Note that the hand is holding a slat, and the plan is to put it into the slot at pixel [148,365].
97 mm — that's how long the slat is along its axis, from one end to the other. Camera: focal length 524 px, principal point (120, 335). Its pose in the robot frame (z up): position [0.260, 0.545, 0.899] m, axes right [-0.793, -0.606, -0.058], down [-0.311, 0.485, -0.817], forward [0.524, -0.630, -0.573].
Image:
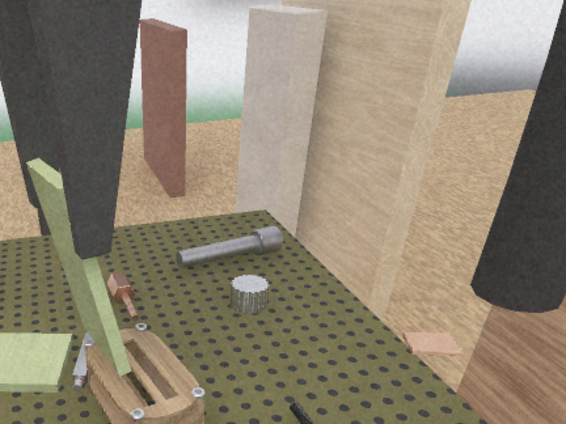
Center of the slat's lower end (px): (106, 347)
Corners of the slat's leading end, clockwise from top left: (84, 327), (94, 323), (131, 371), (119, 376)
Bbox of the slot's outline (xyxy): [121, 337, 178, 398]
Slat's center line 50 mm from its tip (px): (79, 266)
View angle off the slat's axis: 55°
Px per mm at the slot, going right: 1.9
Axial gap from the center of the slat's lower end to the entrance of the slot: 9.9 mm
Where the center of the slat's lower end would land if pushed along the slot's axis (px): (107, 362)
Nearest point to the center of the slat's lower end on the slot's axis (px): (147, 351)

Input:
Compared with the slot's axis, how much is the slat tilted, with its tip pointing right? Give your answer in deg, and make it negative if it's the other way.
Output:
+11

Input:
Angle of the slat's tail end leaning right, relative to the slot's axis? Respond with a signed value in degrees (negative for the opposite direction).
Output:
-11

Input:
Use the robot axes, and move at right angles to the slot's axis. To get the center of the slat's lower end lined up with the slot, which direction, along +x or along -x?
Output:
-x

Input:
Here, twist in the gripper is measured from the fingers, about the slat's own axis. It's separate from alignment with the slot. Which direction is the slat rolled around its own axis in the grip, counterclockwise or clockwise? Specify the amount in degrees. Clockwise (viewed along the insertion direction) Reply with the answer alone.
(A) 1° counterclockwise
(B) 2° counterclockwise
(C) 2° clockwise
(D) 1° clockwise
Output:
C

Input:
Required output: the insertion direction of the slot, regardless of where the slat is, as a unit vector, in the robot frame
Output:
[0.00, 0.00, -1.00]

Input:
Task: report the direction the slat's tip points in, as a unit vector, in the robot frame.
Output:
[-0.15, -0.12, -0.98]

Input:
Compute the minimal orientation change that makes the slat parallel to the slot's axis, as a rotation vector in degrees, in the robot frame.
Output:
[7, -9, 0]

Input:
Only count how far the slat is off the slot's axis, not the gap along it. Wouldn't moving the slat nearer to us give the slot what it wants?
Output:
Yes

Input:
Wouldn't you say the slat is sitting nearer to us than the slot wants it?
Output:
No
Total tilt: 11°
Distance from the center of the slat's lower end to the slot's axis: 22.5 mm
